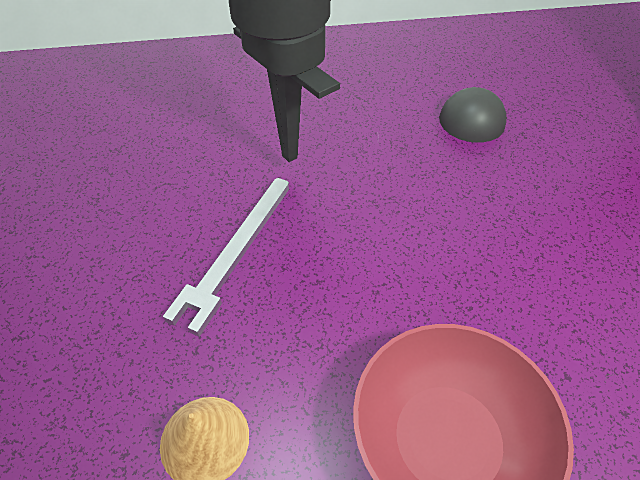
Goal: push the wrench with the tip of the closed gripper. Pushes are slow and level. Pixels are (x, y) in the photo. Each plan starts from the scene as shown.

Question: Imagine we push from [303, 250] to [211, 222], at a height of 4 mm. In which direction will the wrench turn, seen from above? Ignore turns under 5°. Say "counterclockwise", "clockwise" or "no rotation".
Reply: counterclockwise

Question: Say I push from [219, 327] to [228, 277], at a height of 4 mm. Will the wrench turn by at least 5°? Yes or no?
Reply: No

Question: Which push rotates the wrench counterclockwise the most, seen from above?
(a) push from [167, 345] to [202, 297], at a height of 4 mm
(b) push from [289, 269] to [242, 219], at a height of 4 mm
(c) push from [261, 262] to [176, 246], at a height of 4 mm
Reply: (b)

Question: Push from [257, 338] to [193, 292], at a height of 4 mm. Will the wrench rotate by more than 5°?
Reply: Yes

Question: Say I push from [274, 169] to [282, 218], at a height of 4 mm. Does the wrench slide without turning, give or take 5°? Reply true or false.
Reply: false

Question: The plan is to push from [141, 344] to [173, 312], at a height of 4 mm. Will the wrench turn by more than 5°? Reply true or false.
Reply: false

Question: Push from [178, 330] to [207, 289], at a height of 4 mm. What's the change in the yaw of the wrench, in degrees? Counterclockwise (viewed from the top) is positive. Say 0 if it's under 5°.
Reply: 0

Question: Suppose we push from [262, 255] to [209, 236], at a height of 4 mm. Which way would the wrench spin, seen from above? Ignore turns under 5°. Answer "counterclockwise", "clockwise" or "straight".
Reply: counterclockwise

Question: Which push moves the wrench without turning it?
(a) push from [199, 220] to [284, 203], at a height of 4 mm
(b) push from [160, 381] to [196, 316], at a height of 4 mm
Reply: (b)

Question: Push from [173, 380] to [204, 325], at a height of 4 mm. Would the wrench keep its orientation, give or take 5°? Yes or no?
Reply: Yes
